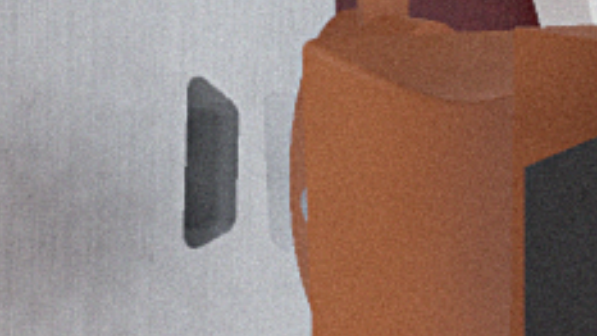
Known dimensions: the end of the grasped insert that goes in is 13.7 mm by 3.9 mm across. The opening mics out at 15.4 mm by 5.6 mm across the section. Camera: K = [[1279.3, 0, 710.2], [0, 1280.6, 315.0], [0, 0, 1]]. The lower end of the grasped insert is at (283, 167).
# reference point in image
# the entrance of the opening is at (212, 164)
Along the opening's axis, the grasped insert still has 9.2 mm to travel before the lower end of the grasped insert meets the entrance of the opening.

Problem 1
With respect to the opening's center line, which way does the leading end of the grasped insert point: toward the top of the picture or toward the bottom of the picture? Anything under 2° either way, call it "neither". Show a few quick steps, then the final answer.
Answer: Leading end at (283, 167)
20 mm back along its center line: (437, 209)
If it were straight, that would be at (455, 163)
The difference has a component of 44.9 px toward the bottom of the picture
At about 12.83 px/mm, that's 44.9 / 12.83 = 3.5 mm
Its rear end leans asin(3.5 / 20) = 10° that way, so its leading end points toward the top of the picture
So: up
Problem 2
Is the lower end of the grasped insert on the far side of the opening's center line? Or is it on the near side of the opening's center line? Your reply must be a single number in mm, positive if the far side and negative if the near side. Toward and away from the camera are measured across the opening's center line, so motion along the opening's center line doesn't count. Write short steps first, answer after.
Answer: Leading end at (283, 167), opening at (212, 164)
Gap along the axis ≈ 9.2 mm
Pushed straight in, it lands at (215, 168)
Its miss has a component of 3.1 px to the far side
Scale that way ≈ 9.41 px/mm
Offset = 3.1 / 9.41 = 0.3 mm
So: 0.3
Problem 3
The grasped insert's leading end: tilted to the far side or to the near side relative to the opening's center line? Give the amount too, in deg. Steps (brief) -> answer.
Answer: Leading end at (283, 167)
20 mm back along its center line: (437, 209)
If it were straight, that would be at (455, 163)
The difference has a component of 16.3 px to the near side
At about 8.92 px/mm, that's 16.3 / 8.92 = 1.8 mm
Its rear end leans asin(1.8 / 20) = 5° that way, so its leading end points to the far side
So: 5° to the far side
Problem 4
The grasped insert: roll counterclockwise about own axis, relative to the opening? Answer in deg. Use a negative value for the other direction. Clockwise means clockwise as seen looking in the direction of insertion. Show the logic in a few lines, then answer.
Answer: Across its leading end, its midline runs from (280, 98) to (286, 234)
Matched to the opening, that would run from (294, 99) to (273, 234)
So it's rolled about 13° counterclockwise
So: 13
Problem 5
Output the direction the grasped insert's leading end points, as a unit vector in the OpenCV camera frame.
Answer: [-0.79, -0.23, 0.57]
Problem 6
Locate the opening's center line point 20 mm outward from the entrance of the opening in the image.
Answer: (369, 160)
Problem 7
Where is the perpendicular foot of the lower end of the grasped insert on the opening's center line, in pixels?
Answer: (280, 162)
